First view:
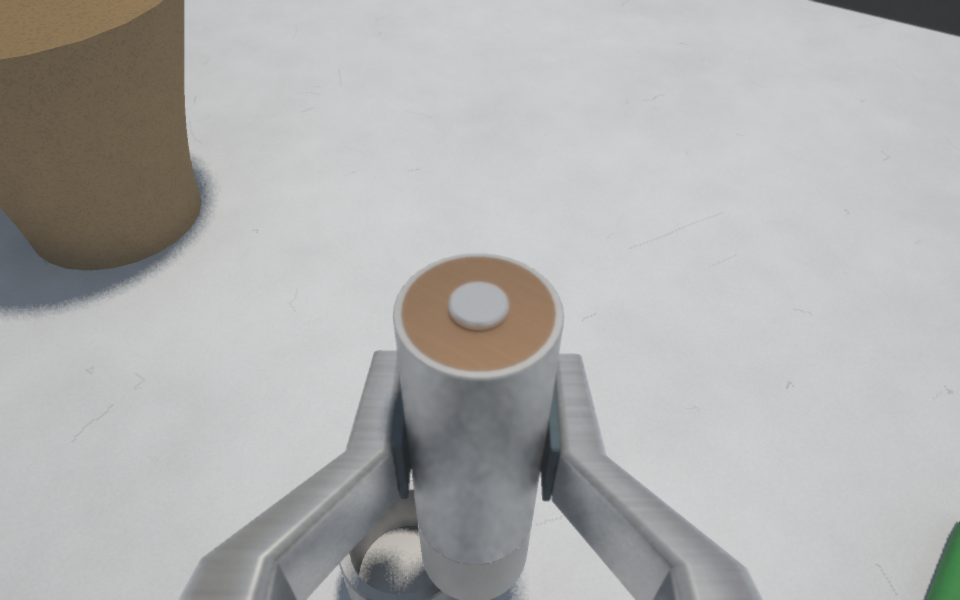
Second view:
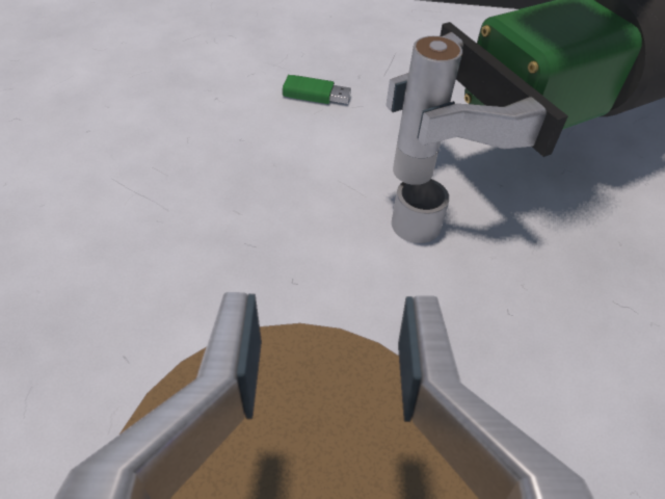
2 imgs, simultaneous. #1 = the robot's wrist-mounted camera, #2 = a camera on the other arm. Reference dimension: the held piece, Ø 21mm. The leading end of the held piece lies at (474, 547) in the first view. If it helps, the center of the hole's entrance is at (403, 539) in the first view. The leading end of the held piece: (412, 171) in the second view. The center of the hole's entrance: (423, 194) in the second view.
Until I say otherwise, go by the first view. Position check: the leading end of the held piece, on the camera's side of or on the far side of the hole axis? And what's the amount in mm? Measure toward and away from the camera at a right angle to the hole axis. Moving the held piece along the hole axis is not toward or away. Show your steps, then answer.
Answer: The first view: bottom at (474, 547), hole at (403, 539)
The second view: bottom at (412, 171), hole at (423, 194)
Let g be the gap along the axis, d the offset away from the first view's camera, and s the offset to the right in the first view
s ≈ 14.1 mm
In the first view it looks -4.5 mm out along the axis: 0.41 g + 0.91 d - 0.11 s = -4.5
In the second view it looks 10.4 mm out along the axis: 0.73 g - 0.52 d + 0.44 s = 10.4
Solving: g = 2.6 mm, d = -4.4 mm
Answer: camera's side, 4.4 mm
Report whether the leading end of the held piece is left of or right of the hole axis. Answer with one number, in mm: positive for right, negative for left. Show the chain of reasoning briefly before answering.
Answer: Bottom at (474, 547), hole at (403, 539)
Gap along the axis ≈ 2.6 mm
Pushed straight in, it lands at (474, 553)
Its miss has a component of 69.7 px right
Scale that way ≈ 4.95 px/mm
Offset = 69.7 / 4.95 = 14.1 mm
Answer: 14.1
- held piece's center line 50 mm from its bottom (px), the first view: (476, 402)
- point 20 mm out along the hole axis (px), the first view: (395, 492)
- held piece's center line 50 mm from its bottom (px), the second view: (429, 88)
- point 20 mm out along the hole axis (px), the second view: (430, 164)
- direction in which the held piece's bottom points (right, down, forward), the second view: [-0.05, 0.65, 0.76]
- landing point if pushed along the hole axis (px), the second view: (411, 175)
